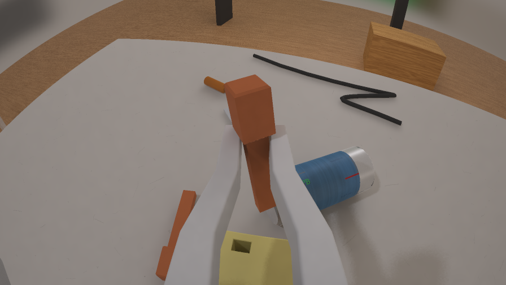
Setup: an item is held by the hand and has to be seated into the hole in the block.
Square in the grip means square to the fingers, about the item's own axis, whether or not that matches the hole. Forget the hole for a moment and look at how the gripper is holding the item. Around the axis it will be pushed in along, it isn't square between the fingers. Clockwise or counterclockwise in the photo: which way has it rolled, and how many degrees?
counterclockwise, 22 degrees
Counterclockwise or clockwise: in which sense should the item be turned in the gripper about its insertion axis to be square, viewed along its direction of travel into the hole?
Clockwise
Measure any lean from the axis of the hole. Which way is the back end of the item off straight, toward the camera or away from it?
Away from the camera, by 7°.
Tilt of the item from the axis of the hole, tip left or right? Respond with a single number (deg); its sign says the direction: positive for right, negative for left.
8
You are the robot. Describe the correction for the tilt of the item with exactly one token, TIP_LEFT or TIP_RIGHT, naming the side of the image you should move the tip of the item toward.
TIP_LEFT
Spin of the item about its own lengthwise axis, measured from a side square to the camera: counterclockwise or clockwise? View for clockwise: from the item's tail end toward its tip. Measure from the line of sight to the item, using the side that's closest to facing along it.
counterclockwise
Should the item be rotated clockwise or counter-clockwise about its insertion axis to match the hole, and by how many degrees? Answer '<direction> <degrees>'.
clockwise 32
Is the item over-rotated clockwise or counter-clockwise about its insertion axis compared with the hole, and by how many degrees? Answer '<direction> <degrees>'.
counter-clockwise 32
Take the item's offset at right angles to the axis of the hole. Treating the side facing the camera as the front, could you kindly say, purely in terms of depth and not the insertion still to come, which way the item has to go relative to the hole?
Toward the front
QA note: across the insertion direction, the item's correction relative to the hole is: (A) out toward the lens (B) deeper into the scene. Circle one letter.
A
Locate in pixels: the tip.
(266, 205)
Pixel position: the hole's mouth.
(241, 246)
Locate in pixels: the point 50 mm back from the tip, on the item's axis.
(255, 143)
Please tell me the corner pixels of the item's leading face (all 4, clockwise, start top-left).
(255, 204), (271, 198), (276, 206), (260, 213)
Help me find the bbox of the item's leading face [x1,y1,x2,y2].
[255, 198, 276, 213]
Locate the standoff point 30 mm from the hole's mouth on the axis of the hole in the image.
(239, 225)
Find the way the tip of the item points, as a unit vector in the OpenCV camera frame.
[0.14, 0.78, 0.61]
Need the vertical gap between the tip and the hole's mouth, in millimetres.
13.6 mm
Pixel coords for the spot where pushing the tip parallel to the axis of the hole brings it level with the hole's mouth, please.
(265, 215)
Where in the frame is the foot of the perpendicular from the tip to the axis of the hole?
(240, 237)
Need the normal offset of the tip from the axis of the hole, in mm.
27.2 mm
